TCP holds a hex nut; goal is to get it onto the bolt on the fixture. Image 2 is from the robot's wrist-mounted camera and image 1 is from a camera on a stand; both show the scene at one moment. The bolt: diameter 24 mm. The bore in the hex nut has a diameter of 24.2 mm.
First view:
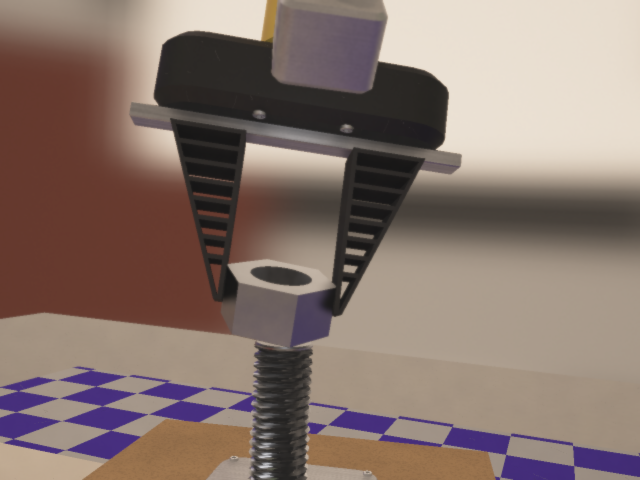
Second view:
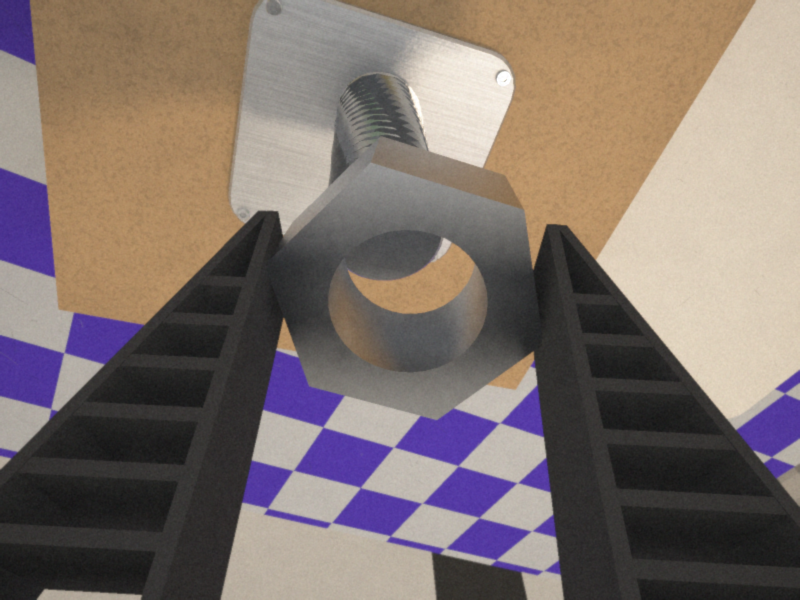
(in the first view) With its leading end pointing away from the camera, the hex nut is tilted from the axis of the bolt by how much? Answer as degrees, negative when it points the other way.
12
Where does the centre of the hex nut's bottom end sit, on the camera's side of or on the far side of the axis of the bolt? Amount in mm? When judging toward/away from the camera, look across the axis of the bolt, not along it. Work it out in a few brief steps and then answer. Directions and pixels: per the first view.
The first view: leading end at x=273, y=324, bolt at x=284, y=341
The second view: leading end at x=410, y=255, bolt at x=385, y=234
Let g be the gap along the axis, d the offset away from the first view's camera, and s the offset to the right in the first view
s ≈ -4.4 mm
In the first view it looks 6.4 mm out along the axis: 0.98 g + 0.18 d = 6.4
In the second view it looks 4.1 mm out along the axis: 0.53 g + 0.84 d - 0.09 s = 4.1
Solving: g = 6.5 mm, d = 0.3 mm
So: far side, 0.3 mm
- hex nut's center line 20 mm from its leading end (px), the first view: x=281, y=276
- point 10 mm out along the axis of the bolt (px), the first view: x=285, y=316
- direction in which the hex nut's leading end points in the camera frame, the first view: [-0.16, 0.96, 0.22]
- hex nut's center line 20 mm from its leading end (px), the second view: x=407, y=304
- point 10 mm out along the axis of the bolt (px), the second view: x=387, y=264
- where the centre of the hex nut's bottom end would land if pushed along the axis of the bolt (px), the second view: x=407, y=237
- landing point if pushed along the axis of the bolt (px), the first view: x=273, y=341
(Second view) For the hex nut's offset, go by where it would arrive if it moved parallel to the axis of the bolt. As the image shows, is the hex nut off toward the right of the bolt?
Yes
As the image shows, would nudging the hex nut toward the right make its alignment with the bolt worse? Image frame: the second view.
Yes
